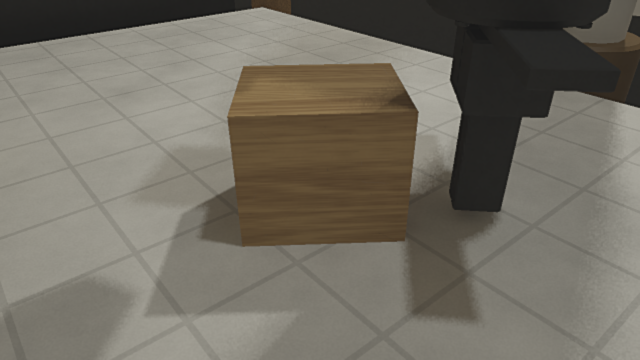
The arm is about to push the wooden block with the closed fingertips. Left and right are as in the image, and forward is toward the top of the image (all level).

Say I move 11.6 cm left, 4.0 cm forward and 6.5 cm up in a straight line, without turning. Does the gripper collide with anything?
Yes.
